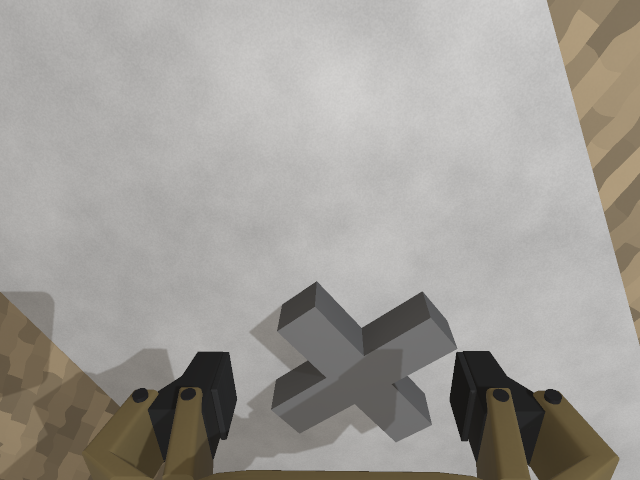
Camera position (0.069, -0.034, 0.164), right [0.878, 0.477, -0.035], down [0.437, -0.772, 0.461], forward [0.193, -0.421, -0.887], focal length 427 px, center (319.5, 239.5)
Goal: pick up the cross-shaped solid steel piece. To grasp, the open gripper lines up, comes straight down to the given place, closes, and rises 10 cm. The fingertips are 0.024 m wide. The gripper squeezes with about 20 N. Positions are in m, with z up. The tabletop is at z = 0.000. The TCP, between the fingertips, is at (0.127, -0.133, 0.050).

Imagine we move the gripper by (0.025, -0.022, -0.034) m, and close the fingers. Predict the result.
It's held firmly, and lifts cleanly.

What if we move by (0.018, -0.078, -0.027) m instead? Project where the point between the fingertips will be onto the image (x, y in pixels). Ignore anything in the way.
(295, 448)
